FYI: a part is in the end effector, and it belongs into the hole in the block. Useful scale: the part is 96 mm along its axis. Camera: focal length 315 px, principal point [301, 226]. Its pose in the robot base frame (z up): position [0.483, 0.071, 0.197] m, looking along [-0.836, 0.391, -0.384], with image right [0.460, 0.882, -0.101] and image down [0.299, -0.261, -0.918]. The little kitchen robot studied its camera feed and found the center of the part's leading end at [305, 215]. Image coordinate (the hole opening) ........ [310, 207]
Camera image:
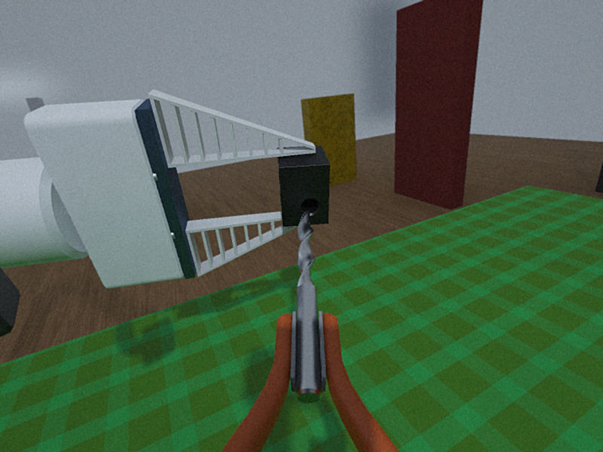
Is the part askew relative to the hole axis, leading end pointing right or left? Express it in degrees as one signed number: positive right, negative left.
6
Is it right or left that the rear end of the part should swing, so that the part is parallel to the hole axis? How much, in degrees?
6° right
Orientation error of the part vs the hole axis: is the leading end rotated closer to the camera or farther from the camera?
closer
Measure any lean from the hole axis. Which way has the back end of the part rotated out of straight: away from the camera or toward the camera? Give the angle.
Away from the camera, 2°
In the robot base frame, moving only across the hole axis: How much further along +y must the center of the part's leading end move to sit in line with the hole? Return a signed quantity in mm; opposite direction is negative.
2.2
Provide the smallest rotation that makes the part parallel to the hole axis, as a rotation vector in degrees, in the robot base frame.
[0, -3, 6]
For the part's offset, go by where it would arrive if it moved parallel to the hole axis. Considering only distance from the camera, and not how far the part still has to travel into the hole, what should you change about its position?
Move it closer to the camera
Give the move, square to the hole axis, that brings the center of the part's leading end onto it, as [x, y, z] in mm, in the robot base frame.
[1.9, 2.2, 4.7]
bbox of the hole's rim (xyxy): [302, 199, 318, 214]
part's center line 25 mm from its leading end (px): [306, 245]
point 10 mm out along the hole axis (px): [312, 216]
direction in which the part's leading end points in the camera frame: [0.00, -0.59, 0.81]
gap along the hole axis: 0.5 mm
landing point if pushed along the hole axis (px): [305, 215]
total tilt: 6°
